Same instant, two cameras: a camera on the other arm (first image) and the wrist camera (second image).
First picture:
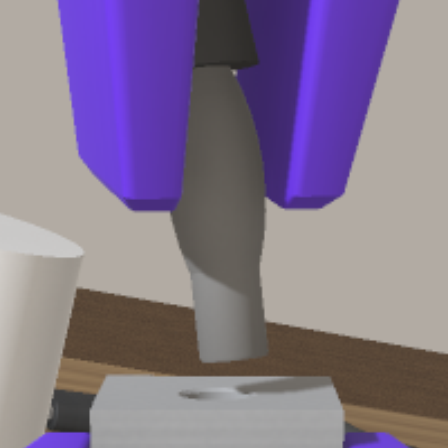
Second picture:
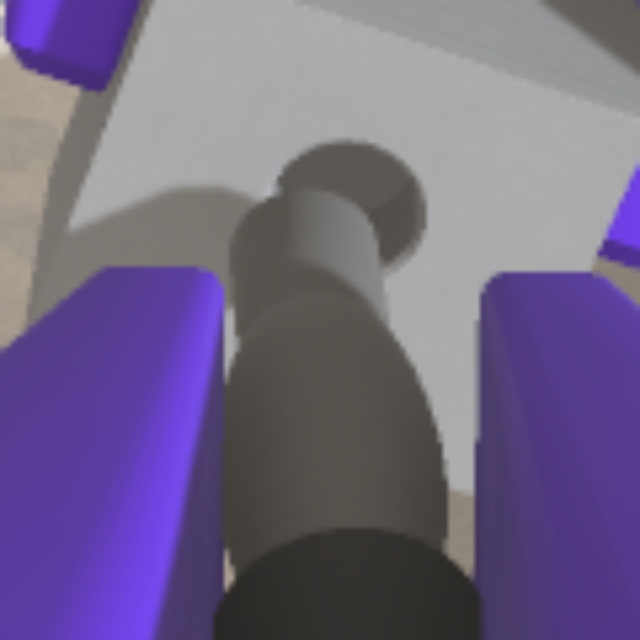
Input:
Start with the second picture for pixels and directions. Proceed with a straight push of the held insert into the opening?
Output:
No. Tilt the held insert's rear end 5 deg to the left and 6 deg nearer to the camera, pivoting on its tip. Move the held insert 0.18 cm to the right. Then push it straight in.
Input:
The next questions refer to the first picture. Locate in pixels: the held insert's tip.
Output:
(234, 358)
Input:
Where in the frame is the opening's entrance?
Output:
(217, 393)
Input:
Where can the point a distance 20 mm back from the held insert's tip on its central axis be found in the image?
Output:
(211, 152)
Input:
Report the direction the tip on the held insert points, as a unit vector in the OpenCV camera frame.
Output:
[0.11, 0.99, 0.07]
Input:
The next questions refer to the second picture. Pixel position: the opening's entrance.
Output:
(343, 214)
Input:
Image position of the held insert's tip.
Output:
(303, 248)
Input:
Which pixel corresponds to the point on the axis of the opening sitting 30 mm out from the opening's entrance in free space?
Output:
(337, 563)
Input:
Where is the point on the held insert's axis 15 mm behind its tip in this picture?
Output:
(326, 445)
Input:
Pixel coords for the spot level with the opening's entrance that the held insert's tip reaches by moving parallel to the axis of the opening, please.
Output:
(304, 214)
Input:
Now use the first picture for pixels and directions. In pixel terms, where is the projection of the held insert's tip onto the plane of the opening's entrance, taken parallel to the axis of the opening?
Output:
(234, 392)
